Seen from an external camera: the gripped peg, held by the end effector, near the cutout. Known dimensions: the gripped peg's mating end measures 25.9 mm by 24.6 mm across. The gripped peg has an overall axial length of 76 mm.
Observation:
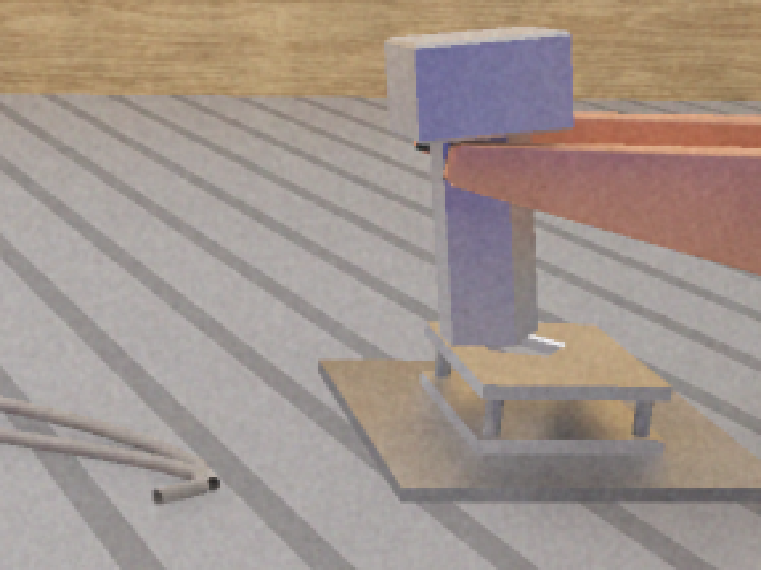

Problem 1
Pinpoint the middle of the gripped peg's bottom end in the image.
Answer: (487, 336)
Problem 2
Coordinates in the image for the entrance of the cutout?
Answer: (520, 343)
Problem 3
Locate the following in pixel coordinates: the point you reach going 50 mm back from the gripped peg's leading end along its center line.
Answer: (478, 140)
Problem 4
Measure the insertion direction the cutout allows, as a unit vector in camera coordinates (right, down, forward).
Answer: [-0.06, 0.93, 0.36]
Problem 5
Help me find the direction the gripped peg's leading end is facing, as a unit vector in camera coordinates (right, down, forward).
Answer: [0.08, 0.95, 0.31]
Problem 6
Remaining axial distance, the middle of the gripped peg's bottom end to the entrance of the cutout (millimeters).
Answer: 22 mm
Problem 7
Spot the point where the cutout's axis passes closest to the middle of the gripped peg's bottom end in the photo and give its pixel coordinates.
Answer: (527, 274)
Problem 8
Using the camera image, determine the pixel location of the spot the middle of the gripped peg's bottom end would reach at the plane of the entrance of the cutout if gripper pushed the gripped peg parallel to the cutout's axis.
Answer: (479, 415)
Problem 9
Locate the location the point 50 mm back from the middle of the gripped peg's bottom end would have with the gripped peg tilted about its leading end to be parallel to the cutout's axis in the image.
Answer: (507, 141)
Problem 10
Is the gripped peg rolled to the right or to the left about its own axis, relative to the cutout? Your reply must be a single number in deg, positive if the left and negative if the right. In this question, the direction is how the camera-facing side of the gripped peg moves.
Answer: 2
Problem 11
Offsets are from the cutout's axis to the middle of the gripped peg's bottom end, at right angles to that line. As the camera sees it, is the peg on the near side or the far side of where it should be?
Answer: the near side
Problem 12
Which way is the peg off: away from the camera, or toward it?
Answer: toward
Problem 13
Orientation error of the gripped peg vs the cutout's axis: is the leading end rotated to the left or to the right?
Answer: right
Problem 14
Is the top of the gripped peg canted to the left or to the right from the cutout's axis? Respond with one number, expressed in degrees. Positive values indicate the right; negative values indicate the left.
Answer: -8
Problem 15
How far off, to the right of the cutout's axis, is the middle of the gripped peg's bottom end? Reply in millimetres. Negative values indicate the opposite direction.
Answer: -9
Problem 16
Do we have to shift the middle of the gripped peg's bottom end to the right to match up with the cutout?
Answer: yes
